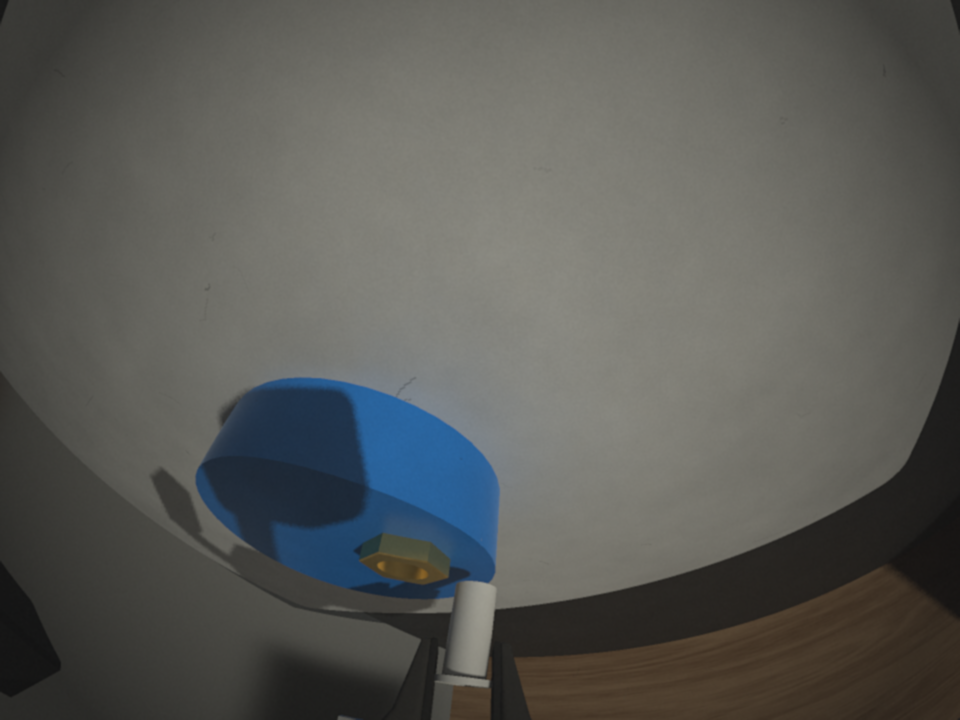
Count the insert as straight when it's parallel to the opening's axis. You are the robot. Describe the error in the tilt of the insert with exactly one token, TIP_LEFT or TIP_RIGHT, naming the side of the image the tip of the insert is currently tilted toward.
TIP_RIGHT
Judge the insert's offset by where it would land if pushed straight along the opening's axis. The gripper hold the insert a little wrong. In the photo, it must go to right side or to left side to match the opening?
Left side
